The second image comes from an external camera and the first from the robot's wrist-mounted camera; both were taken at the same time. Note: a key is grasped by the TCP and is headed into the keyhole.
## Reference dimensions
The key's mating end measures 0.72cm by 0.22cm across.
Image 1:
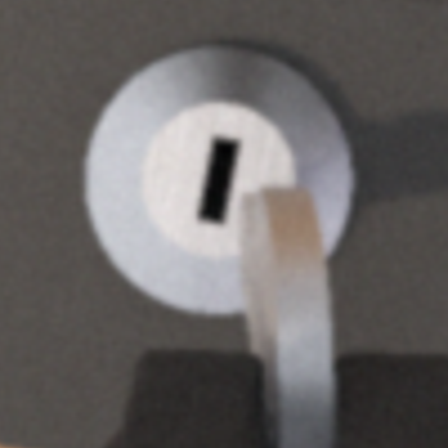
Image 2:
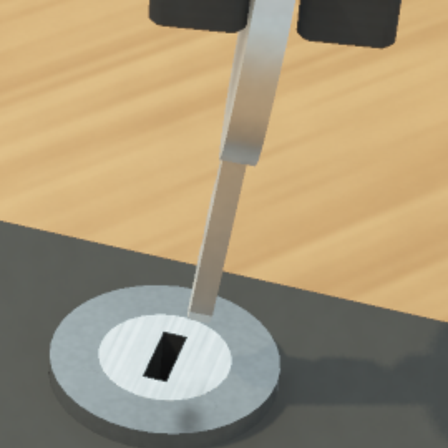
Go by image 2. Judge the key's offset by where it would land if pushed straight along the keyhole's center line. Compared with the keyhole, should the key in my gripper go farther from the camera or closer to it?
It should go farther from the camera.

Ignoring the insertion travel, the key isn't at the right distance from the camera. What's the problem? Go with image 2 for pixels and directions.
It's too close to the camera.

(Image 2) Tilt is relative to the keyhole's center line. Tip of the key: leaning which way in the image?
Left

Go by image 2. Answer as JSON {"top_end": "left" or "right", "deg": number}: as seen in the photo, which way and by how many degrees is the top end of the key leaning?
{"top_end": "right", "deg": 6}

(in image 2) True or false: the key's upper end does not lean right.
false

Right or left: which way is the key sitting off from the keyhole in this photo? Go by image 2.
right

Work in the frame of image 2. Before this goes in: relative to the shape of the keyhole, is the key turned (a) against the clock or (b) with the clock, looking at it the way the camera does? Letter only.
a

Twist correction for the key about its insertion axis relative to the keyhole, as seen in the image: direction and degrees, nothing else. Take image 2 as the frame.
clockwise 11°

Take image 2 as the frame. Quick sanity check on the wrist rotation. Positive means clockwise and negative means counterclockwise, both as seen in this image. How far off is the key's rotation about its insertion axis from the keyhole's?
-11°
